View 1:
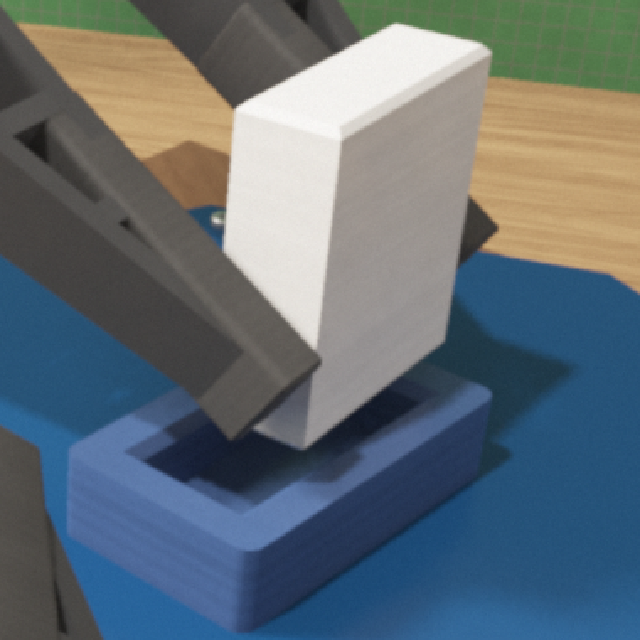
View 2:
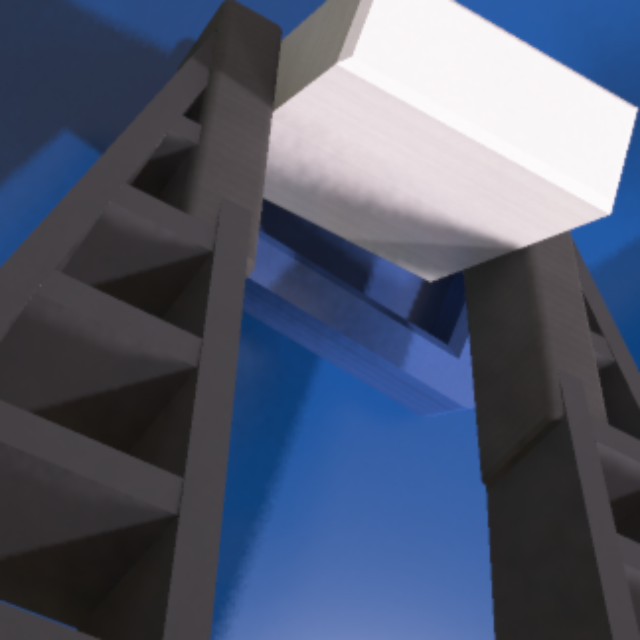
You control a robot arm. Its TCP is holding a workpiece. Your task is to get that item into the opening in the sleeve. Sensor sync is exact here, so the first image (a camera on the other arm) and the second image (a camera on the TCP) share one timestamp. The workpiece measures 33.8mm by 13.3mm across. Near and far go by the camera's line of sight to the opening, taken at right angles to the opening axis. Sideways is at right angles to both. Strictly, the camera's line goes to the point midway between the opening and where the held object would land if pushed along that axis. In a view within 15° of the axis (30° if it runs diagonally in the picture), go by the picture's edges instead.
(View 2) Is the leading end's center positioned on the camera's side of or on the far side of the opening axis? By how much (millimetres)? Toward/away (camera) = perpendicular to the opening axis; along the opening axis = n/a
Camera's side, 3 mm

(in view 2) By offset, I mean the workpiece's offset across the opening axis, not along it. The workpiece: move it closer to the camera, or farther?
Farther

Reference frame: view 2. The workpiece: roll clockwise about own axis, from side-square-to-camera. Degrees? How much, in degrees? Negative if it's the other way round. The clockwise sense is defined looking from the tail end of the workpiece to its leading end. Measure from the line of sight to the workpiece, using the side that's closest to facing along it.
-36

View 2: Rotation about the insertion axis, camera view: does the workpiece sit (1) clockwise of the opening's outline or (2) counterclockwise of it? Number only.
2

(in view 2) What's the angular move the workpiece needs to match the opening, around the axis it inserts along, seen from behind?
5 degrees clockwise

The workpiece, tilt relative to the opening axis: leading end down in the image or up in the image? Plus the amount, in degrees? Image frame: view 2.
0°

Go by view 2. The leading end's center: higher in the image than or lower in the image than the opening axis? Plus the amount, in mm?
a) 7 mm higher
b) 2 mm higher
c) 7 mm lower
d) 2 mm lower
a

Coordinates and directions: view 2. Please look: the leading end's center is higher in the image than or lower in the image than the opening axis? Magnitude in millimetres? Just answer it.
Higher, 7 mm
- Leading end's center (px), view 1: (330, 381)
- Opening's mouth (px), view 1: (284, 421)
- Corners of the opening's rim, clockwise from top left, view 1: (140, 451), (321, 348), (422, 392), (242, 505)
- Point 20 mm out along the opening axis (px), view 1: (300, 280)
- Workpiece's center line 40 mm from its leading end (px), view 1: (367, 81)
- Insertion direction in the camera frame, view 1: [0.02, 0.84, 0.55]
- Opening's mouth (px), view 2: (365, 224)
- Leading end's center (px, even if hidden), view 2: (333, 182)
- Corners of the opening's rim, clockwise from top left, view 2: (276, 103), (494, 243), (453, 343), (224, 202)
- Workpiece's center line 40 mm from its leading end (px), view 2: (494, 87)
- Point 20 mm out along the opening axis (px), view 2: (439, 187)
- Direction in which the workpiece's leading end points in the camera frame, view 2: [-0.45, 0.28, 0.85]
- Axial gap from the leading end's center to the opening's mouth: 3 mm
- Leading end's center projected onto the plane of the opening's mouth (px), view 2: (322, 188)
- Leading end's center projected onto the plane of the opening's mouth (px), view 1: (327, 403)
